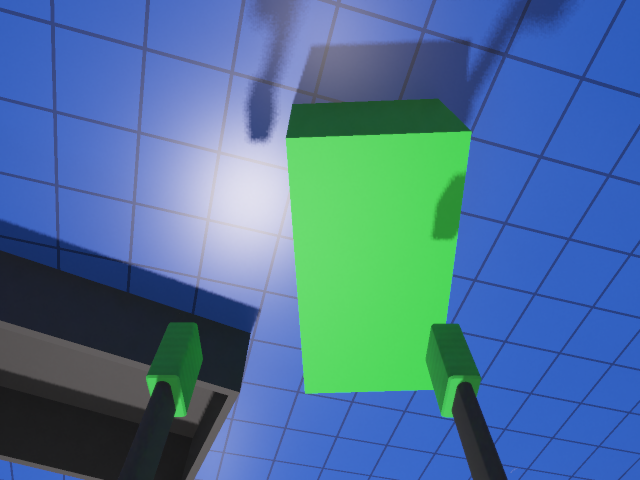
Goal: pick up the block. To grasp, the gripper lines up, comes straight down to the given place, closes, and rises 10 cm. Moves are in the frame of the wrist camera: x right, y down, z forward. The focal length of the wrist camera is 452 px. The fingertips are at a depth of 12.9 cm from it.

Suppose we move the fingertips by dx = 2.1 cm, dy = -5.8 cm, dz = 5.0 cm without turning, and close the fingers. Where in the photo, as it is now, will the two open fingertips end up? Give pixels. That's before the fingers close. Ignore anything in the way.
(286, 166) and (450, 167)

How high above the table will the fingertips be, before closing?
1.1 cm

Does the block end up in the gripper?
Yes
